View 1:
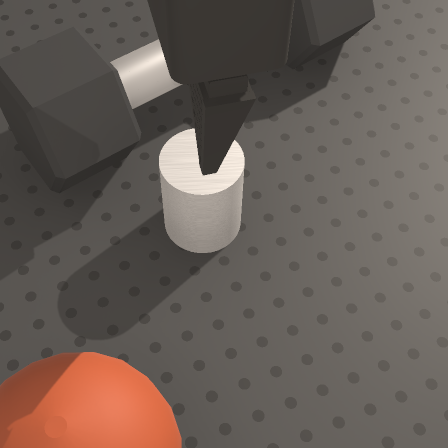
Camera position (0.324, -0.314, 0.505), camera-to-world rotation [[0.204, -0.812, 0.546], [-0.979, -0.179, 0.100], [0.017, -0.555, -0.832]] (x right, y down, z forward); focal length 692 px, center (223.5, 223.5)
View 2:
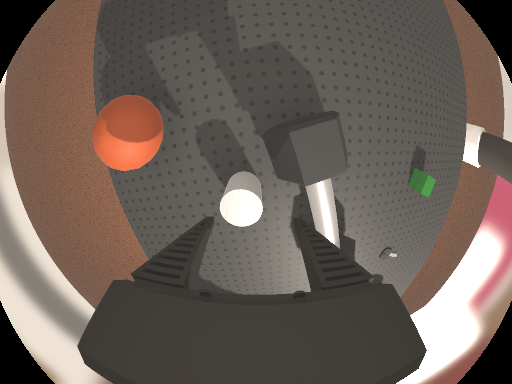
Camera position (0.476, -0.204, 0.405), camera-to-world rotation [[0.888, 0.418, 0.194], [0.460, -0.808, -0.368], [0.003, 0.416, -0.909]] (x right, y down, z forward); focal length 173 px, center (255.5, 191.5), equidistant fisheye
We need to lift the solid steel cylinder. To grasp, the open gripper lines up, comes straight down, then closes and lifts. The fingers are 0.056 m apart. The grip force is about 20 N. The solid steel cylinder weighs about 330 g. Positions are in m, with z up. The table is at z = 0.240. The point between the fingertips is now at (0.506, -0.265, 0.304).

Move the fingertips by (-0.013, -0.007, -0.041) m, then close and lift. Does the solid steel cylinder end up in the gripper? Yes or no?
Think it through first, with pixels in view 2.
Open fingertips: (208, 195) and (268, 196)
Their height above the table: 0.023 m
Way in: clear.
The fingers overlap it by 0.021 m from their tips.
Width at the pads: 0.034 m
Once gripped, the pads press on it head-on.
Weight: about 330 g
Center of mass: (242, 196), 0.001 m horizontally from the middle of where it's gripped
The pads can hold that.
Answer: Yes
